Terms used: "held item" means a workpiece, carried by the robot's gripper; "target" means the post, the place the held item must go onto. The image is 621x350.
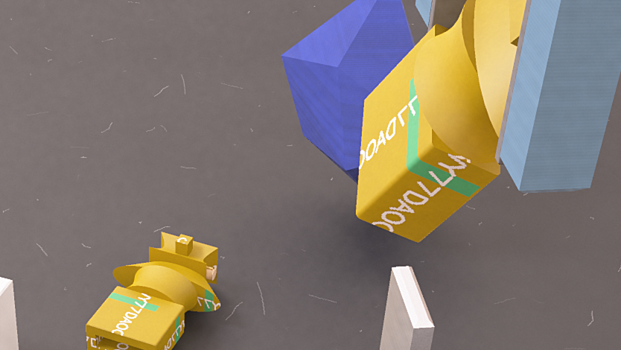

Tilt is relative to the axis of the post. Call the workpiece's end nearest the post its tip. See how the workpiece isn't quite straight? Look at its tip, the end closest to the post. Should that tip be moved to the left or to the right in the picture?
Right
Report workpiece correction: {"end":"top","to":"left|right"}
{"end":"top","to":"left"}
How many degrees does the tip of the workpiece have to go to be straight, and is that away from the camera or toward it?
15°, toward the camera
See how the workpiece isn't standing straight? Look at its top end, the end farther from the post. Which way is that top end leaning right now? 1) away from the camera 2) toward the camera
2
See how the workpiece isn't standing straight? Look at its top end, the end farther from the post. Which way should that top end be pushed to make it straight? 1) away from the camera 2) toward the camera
1
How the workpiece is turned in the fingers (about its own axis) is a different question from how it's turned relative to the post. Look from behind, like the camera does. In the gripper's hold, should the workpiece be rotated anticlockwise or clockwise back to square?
It should be rotated anticlockwise by 5 degrees.
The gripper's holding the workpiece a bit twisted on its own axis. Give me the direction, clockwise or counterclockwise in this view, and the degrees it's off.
Clockwise, 5°
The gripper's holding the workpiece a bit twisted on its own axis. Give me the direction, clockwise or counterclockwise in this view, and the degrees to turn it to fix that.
Counterclockwise, 5°
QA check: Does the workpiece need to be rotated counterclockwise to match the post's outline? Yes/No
Yes
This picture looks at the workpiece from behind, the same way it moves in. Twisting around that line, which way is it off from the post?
Clockwise.
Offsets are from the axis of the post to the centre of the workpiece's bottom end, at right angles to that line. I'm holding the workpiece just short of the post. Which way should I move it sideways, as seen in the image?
Right.
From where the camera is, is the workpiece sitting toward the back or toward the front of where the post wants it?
front
